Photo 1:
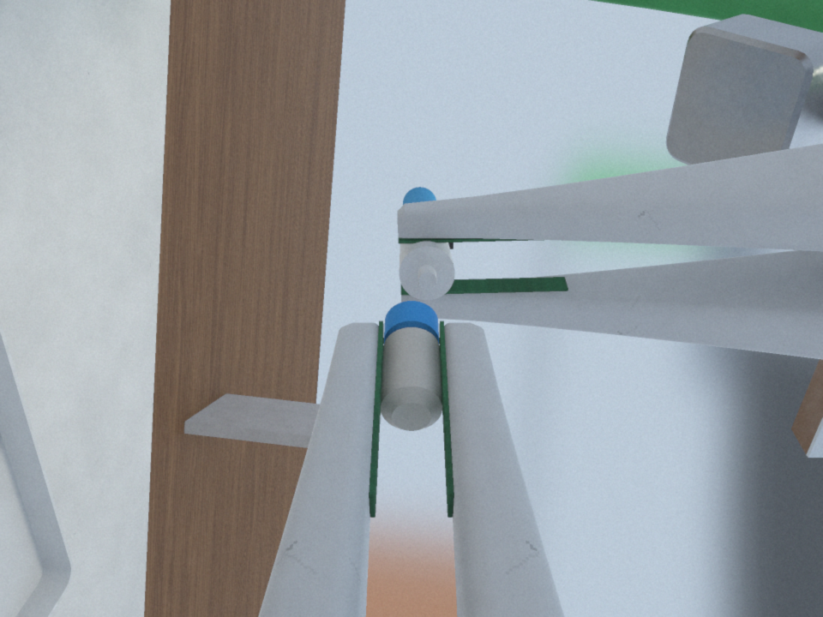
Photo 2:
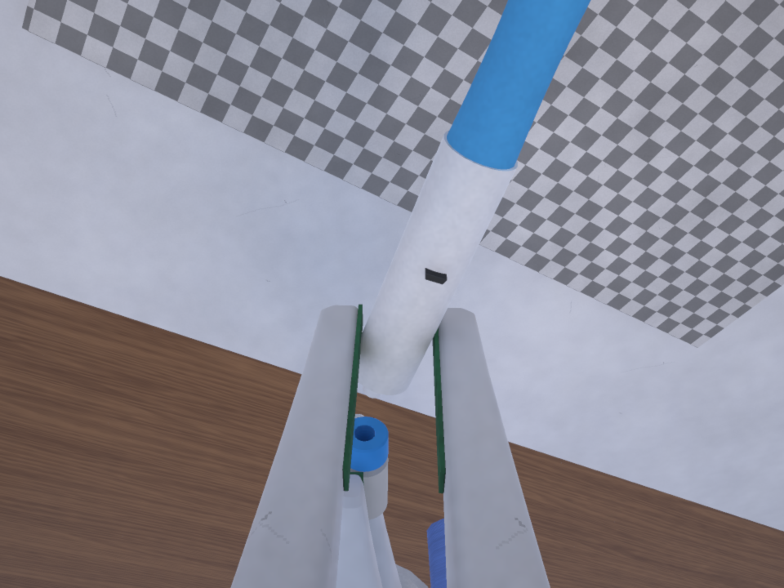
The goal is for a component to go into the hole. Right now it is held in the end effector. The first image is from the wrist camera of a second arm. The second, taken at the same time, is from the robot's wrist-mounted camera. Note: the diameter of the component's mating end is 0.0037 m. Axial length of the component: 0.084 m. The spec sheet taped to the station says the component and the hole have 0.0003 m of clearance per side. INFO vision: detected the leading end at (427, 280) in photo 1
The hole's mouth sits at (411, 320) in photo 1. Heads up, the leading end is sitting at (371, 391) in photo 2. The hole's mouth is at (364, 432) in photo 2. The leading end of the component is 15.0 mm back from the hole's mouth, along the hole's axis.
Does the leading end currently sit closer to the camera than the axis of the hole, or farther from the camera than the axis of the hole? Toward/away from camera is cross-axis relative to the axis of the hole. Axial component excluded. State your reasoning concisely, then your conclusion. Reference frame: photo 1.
Photo 1: leading end at (427, 280), hole at (411, 320)
Photo 2: leading end at (371, 391), hole at (364, 432)
Let g be the gap along the axis, d the offset away from photo 1's camera, and s the offset to the right in photo 1
s ≈ 3.2 mm
In photo 1 it looks 7.9 mm out along the axis: 0.61 g - 0.79 d + 0.02 s = 7.9
In photo 2 it looks 1.5 mm across the axis (right is positive): 1.0 d - 0.05 s = 1.5
Solving: g = 15.0 mm, d = 1.7 mm
=> Farther

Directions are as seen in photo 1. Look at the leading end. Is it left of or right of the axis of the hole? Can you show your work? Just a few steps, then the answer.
Leading end at (427, 280), hole at (411, 320)
Gap along the axis ≈ 15.0 mm
Pushed straight in, it lands at (429, 327)
Its miss has a component of 17.6 px right
Scale that way ≈ 5.55 px/mm
Offset = 17.6 / 5.55 = 3.2 mm
=> Right

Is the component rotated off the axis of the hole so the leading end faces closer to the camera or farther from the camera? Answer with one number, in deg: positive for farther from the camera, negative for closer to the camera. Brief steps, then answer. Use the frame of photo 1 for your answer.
Leading end at (427, 280)
30 mm back along its center line: (424, 245)
If it were straight, that would be at (425, 207)
The difference has a component of 34.9 px farther from the camera
At about 3.71 px/mm, that's 34.9 / 3.71 = 9.4 mm
Its tail end leans asin(9.4 / 30) = 18° that way, so its leading end points closer to the camera
=> -18

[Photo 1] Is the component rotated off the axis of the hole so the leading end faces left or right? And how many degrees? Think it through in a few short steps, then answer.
Leading end at (427, 280)
30 mm back along its center line: (424, 245)
If it were straight, that would be at (425, 207)
The difference has a component of 1.8 px left
At about 4.27 px/mm, that's 1.8 / 4.27 = 0.4 mm
Its tail end leans asin(0.4 / 30) = 1° that way, so its leading end points right
=> Right, 1 deg
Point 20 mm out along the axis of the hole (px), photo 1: (411, 260)
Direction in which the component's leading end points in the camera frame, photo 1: [0.01, 0.32, -0.95]
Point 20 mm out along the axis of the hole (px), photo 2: (363, 358)
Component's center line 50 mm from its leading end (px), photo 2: (479, 152)
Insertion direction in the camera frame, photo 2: [-0.01, 0.80, 0.60]
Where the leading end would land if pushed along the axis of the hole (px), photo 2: (372, 445)
